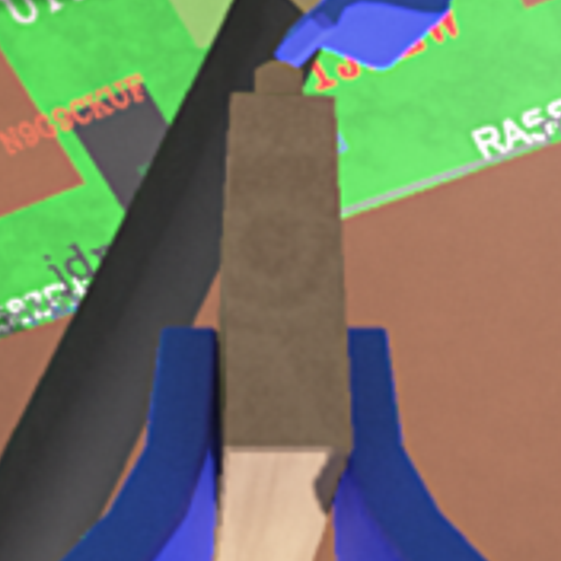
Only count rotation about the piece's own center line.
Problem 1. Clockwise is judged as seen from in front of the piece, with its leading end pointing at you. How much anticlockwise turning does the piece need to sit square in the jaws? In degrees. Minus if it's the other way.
-3

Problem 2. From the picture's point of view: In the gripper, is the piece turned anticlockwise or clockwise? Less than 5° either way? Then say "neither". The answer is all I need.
neither

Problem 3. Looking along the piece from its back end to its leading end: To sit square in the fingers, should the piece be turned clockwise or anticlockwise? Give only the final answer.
anticlockwise
